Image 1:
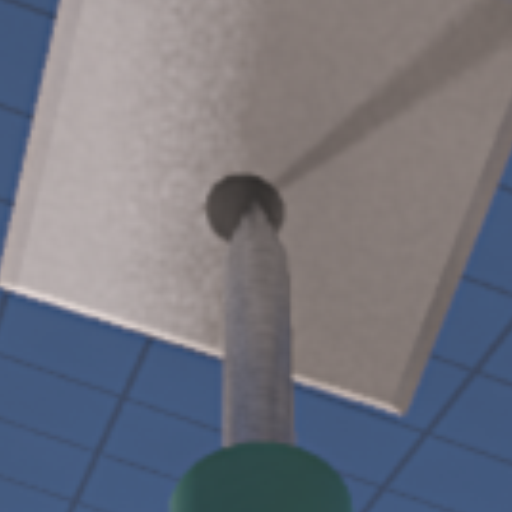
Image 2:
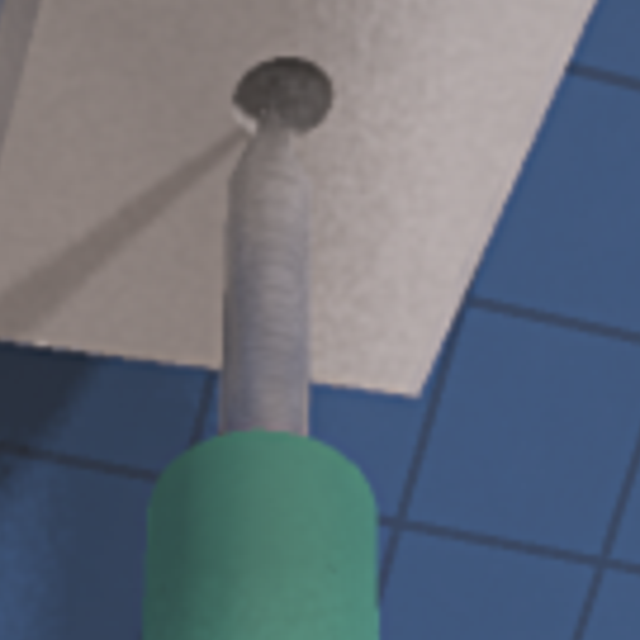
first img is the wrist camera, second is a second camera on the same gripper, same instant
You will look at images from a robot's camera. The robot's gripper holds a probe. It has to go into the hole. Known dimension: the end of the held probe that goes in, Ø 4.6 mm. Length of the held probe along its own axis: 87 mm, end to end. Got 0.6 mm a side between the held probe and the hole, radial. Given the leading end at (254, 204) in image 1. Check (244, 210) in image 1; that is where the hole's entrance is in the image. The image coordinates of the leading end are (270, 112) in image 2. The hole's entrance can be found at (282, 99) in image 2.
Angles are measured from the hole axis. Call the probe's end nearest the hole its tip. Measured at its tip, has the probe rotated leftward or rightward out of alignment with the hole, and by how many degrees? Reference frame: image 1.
Leftward, 8°
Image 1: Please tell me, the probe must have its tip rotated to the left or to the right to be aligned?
To the right.
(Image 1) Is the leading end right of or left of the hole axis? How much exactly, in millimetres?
0.5 mm right
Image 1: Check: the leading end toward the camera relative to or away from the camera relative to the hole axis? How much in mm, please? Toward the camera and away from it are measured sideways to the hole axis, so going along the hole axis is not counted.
0.8 mm toward
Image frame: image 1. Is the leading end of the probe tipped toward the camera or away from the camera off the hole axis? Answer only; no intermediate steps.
Toward
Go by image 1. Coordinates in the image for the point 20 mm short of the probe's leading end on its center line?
(258, 384)
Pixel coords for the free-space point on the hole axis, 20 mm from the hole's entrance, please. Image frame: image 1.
(207, 371)
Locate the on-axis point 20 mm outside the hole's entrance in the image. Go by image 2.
(328, 354)
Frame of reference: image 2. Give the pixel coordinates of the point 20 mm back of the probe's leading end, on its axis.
(265, 348)
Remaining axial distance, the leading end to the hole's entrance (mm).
0.2 mm
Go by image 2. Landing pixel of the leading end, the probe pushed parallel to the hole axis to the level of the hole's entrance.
(270, 109)
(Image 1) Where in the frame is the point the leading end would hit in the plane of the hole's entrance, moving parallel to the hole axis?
(254, 203)
